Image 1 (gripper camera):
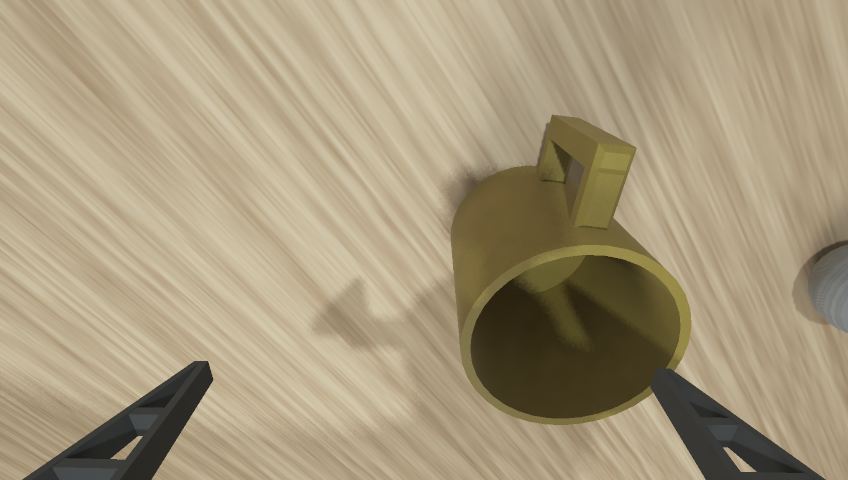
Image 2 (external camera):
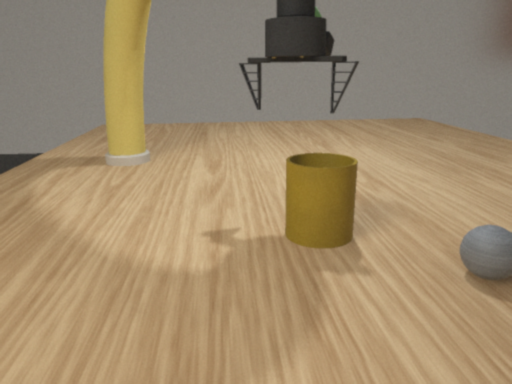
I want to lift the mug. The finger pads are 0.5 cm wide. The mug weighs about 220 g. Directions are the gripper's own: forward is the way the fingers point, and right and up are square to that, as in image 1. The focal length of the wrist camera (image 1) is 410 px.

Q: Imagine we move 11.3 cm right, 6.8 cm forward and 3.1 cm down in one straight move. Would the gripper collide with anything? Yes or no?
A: No
